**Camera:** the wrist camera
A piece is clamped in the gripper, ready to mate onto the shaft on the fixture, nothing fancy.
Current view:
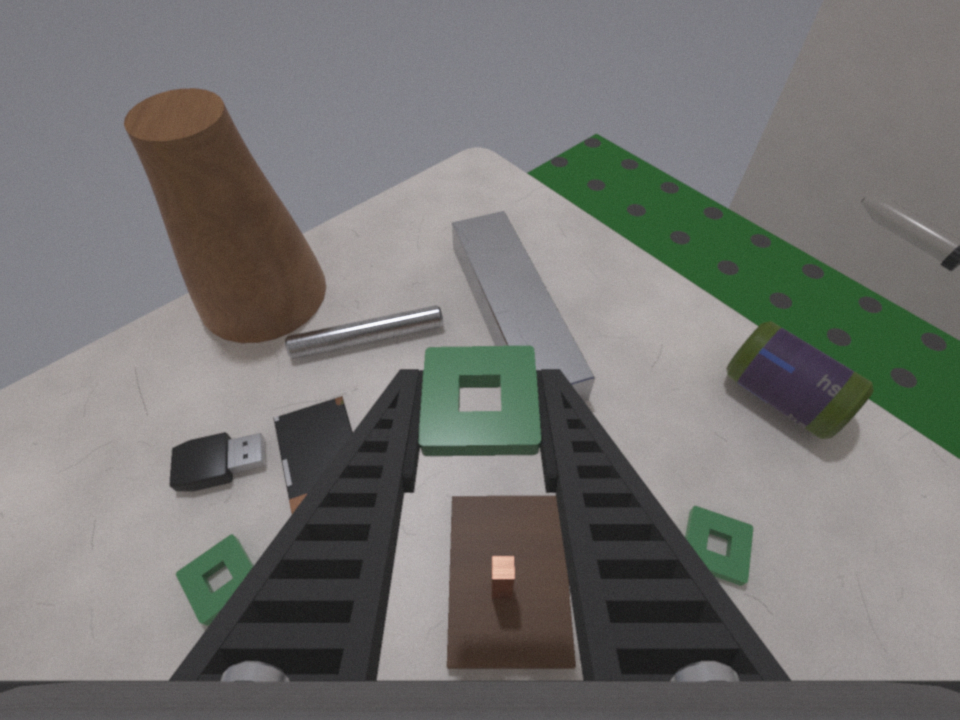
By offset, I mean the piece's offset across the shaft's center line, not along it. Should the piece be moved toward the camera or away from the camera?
toward the camera
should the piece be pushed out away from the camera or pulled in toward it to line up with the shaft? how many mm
pulled in toward the camera, 10 mm
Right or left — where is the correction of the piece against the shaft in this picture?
Right
